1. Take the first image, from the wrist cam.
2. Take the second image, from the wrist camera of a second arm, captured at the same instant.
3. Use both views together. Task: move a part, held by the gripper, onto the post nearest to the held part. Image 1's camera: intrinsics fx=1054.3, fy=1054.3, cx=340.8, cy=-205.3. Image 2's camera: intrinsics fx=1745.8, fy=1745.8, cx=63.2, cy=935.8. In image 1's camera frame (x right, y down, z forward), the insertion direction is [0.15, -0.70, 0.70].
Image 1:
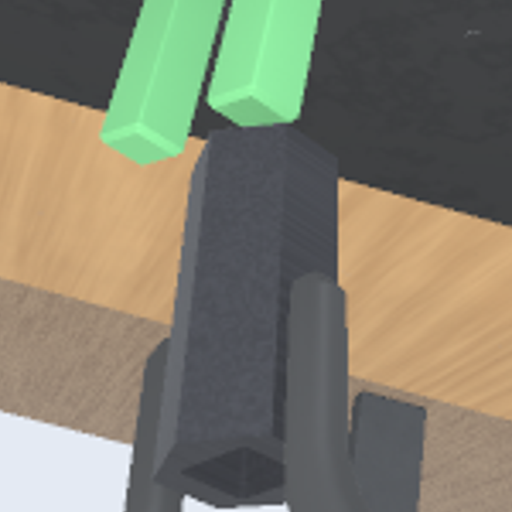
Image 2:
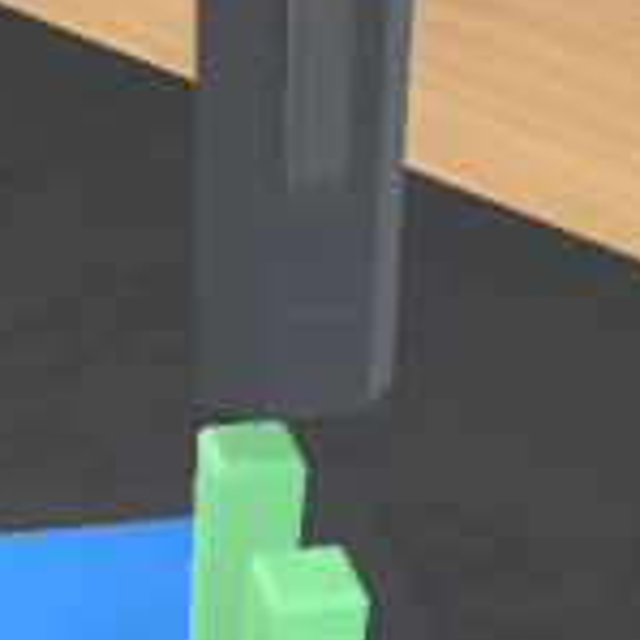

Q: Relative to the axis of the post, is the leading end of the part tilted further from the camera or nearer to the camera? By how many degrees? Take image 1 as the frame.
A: further, 9 deg
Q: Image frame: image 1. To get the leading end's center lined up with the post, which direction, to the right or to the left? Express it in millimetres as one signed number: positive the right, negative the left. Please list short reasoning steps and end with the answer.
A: Leading end at (263, 164), post at (251, 115)
Gap along the axis ≈ 5.2 mm
Pushed straight on, it lands at (271, 128)
Its miss has a component of 22.8 px to the right
Scale that way ≈ 7.31 px/mm
Offset = 22.8 / 7.31 = 3.1 mm
Answer: -3.1
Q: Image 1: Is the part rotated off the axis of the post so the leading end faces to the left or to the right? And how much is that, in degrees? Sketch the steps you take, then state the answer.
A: Leading end at (263, 164)
30 mm back along its center line: (248, 400)
If it were straight, that would be at (211, 411)
The difference has a component of 32.9 px to the right
At about 8.85 px/mm, that's 32.9 / 8.85 = 3.7 mm
Its rear end leans asin(3.7 / 30) = 7° that way, so its leading end points to the left
Answer: left, 7 deg
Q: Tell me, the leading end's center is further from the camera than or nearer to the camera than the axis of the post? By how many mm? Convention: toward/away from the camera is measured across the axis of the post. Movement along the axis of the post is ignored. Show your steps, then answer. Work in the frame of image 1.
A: Image 1: leading end at (263, 164), post at (251, 115)
Image 2: leading end at (294, 391), post at (252, 441)
Let g be the gap along the axis, d the offset away from image 1's camera, and s the offset to the right in image 1
s ≈ 3.1 mm
In image 1 it looks 5.8 mm out along the axis: 0.89 g + 0.45 d - 0.01 s = 5.8
In image 2 it looks 3.8 mm across the axis (right is positive): 0.82 d + 0.57 s = 3.8
Solving: g = 5.3 mm, d = 2.5 mm
Answer: further, 2.5 mm
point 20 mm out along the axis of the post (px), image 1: (217, 263)
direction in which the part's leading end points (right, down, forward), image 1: [0.00, -0.60, 0.80]
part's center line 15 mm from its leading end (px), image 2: (298, 235)
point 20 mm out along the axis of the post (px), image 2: (267, 251)
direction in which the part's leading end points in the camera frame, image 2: [0.05, 0.83, 0.56]
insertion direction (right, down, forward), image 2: [0.01, 0.70, 0.72]
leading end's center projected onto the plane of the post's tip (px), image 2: (290, 438)
